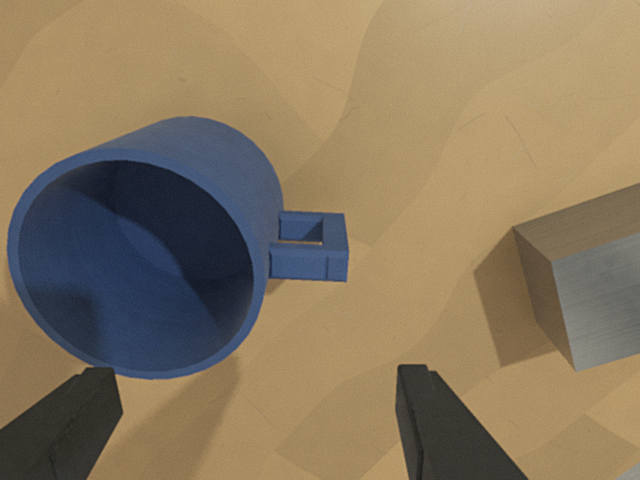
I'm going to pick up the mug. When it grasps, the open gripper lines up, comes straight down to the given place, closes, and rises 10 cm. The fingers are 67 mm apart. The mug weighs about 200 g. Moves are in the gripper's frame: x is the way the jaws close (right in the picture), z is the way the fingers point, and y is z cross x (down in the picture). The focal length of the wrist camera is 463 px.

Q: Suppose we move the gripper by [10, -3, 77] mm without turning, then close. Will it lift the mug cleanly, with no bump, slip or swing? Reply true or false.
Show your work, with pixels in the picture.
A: Open fingertips: [223, 253] and [393, 251]
Their height above the table: 42 mm
Way in: clear.
The fingers overlap it by 34 mm from their tips.
Width at the pads: 33 mm
Once gripped, the pads press on it about 5° from head-on.
Weight: about 200 g
Center of mass: [192, 228], 45 mm horizontally from the middle of where it's gripped
The pads can hold that.
Answer: true

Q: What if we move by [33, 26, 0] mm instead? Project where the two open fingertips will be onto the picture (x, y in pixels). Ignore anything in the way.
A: [260, 468] and [516, 466]

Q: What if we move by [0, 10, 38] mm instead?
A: [172, 337] and [377, 335]

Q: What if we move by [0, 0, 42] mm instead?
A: [171, 304] and [375, 301]

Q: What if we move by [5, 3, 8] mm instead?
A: [151, 380] and [408, 378]

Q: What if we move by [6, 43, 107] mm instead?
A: [236, 315] and [373, 314]
